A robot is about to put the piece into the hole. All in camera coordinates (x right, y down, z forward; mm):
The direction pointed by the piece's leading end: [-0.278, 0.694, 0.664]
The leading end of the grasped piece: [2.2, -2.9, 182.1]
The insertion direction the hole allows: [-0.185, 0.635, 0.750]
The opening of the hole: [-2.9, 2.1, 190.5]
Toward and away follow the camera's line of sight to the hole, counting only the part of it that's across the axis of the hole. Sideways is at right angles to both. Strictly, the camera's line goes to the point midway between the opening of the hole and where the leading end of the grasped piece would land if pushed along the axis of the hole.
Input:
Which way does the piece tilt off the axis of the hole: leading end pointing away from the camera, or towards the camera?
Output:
Towards
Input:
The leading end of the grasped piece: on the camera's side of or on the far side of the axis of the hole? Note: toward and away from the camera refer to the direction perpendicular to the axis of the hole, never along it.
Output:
Camera's side
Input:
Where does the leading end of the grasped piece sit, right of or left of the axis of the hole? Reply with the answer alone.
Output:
Right
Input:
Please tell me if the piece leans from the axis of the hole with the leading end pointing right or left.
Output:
Left
